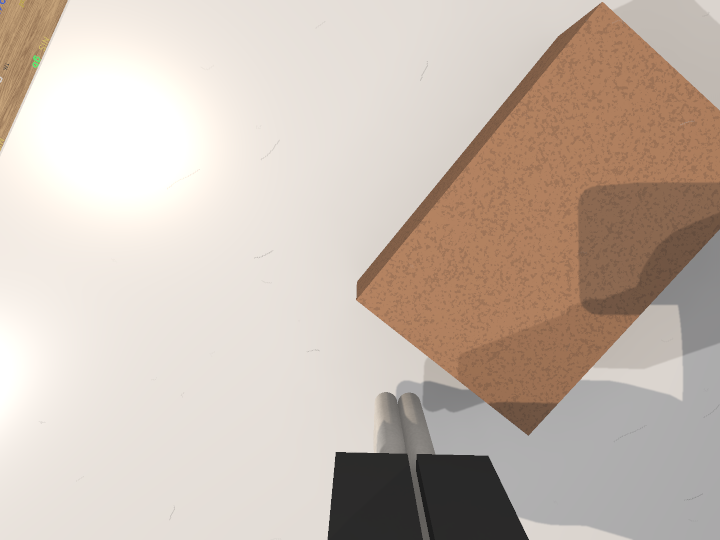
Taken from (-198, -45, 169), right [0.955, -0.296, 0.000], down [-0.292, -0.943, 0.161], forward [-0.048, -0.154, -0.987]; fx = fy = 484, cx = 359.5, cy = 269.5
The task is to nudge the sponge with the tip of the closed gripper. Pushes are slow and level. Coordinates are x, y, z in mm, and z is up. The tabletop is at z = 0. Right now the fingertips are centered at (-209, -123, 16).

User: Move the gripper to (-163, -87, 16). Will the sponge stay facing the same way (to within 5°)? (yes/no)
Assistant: yes

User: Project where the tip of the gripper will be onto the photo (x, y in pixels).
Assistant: (502, 282)

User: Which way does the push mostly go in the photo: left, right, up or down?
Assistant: up

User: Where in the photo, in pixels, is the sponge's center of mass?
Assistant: (543, 230)
